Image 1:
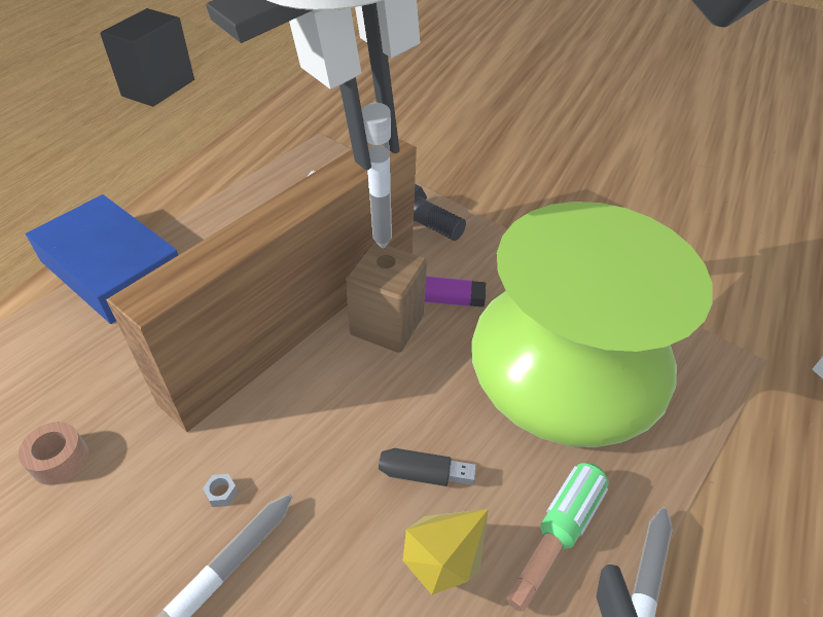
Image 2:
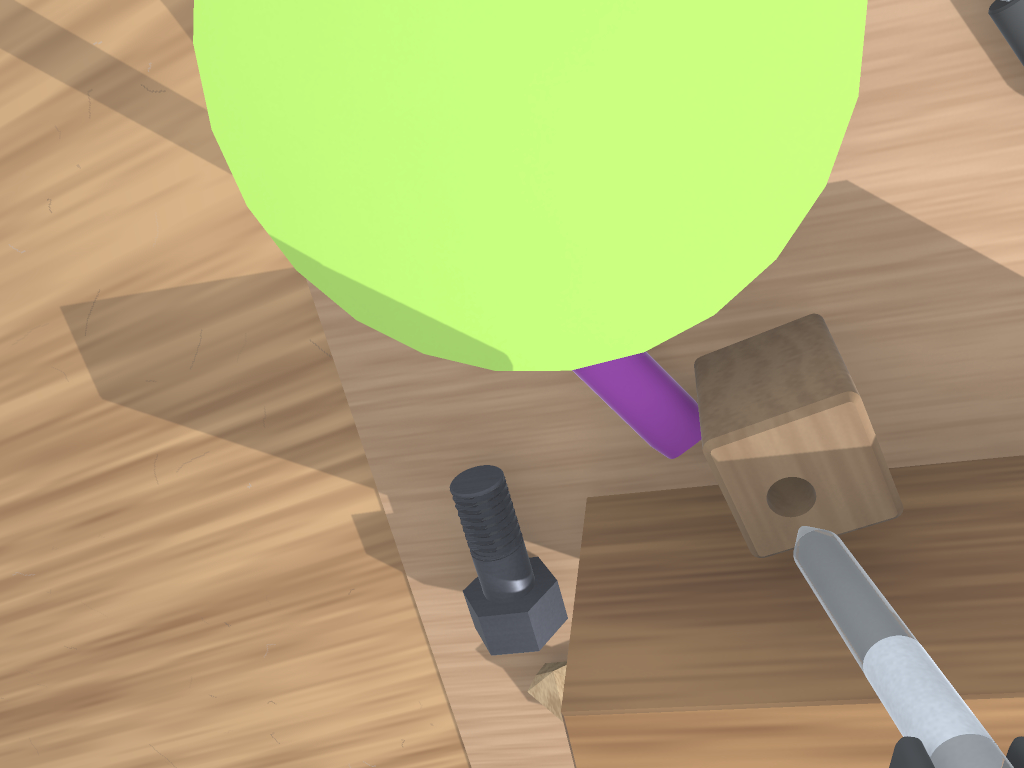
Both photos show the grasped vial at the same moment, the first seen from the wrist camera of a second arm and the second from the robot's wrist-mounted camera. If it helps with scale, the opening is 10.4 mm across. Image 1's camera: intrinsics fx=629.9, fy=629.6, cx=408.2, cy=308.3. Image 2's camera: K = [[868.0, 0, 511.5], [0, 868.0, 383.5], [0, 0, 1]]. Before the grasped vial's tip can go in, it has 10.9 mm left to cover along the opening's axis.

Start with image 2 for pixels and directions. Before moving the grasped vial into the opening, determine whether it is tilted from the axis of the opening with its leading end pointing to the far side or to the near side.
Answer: Far side
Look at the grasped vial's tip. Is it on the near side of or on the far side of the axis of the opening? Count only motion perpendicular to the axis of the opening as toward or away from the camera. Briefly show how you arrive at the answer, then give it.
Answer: Image 2: leading end at [804, 531], opening at [791, 497]
Image 1: leading end at [383, 246], opening at [386, 261]
Let g be the gap along the axis, d the offset away from image 2's camera, and s the offset to the right in image 2
s ≈ 0.8 mm
In image 2 it looks 7.2 mm out along the axis: 0.56 g + 0.83 d = 7.2
In image 1 it looks -1.6 mm across the axis (right is positive): -0.83 d - 0.56 s = -1.6
Solving: g = 10.8 mm, d = 1.4 mm
Answer: Far side
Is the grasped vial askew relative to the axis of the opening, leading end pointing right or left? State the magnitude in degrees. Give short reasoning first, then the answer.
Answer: Leading end at [804, 531]
50 mm back along its center line: [909, 684]
If it were straight, that would be at [854, 720]
The difference has a component of 63.1 px right
At about 6.88 px/mm, that's 63.1 / 6.88 = 9.2 mm
Its rear end leans asin(9.2 / 50) = 11° that way, so its leading end points left
Answer: Left, 11°
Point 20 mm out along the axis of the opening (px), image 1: [385, 233]
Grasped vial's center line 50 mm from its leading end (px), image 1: [379, 181]
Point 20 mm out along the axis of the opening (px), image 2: [805, 553]
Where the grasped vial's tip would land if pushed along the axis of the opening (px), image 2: [796, 501]
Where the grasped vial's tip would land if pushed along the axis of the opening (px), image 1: [383, 261]
